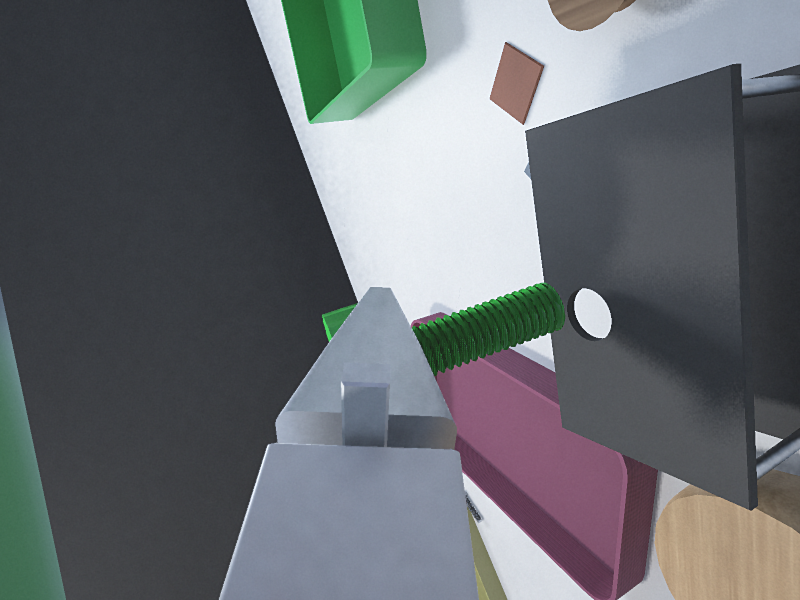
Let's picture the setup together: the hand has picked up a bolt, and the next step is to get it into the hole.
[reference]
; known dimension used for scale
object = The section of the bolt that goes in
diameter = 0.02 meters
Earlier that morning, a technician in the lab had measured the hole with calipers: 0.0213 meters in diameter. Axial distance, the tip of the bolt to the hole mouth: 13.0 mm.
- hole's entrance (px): (588, 315)
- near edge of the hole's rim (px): (608, 308)
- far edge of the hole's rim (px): (569, 321)
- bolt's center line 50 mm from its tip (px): (431, 348)
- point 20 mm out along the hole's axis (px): (550, 329)
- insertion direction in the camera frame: [0.87, -0.25, 0.42]
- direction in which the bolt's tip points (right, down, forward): [0.93, -0.31, 0.20]
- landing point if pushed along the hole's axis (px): (575, 297)
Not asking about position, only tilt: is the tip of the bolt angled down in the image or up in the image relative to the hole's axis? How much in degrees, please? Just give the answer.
up, 0.2 deg
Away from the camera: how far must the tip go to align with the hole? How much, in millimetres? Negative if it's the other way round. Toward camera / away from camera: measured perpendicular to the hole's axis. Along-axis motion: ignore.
-2.7
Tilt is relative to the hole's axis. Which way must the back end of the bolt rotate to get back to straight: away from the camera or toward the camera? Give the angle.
Toward the camera, 13.4°
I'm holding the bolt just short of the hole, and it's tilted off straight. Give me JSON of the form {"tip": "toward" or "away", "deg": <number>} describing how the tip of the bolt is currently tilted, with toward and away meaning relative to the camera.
{"tip": "toward", "deg": 13.4}
